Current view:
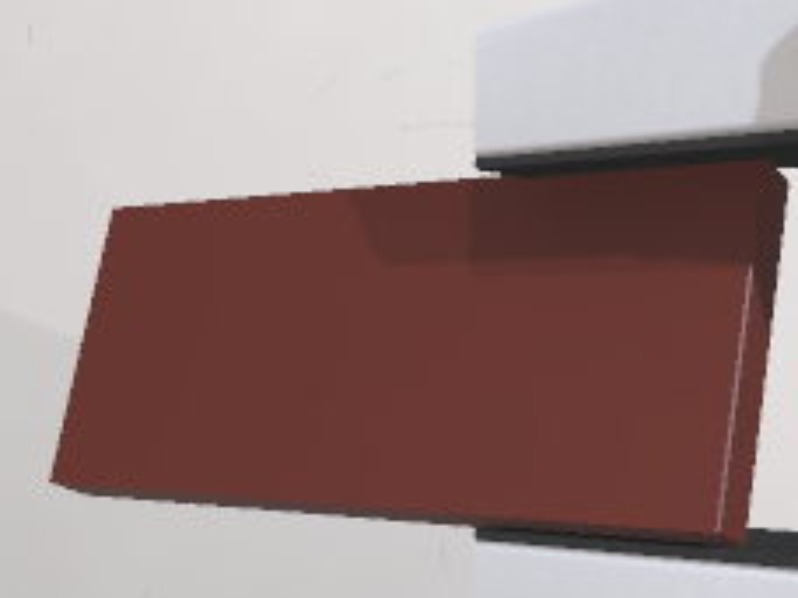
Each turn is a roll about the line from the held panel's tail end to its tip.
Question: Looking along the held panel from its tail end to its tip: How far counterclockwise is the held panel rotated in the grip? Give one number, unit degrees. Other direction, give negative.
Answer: -18
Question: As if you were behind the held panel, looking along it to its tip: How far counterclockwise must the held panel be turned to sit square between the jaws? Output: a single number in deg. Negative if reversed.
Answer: 18
